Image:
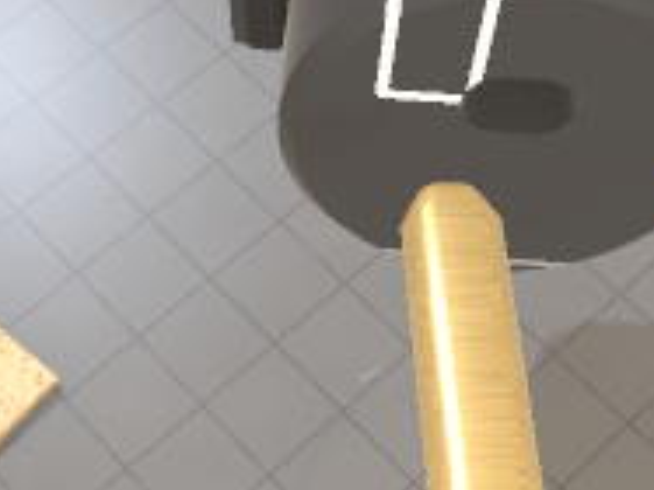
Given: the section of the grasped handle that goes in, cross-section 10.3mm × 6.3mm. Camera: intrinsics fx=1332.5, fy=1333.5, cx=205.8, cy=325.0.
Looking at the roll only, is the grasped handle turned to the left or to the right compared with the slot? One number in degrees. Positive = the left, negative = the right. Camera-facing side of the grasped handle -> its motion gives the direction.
-1
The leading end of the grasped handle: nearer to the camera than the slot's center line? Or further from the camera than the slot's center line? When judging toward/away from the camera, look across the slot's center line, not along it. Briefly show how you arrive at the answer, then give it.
Leading end at x=447, y=195, slot at x=518, y=106
Gap along the axis ≈ 14.1 mm
Pushed straight in, it lands at x=448, y=93
Its miss has a component of 15.5 px nearer to the camera
Scale that way ≈ 6.22 px/mm
Offset = 15.5 / 6.22 = 2.5 mm
So: nearer
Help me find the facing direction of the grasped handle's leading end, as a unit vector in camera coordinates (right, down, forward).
[-0.01, -0.84, 0.54]
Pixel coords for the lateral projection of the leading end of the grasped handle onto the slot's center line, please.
x=520, y=208
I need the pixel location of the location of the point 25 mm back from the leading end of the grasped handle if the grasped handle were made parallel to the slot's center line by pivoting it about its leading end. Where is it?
x=444, y=405
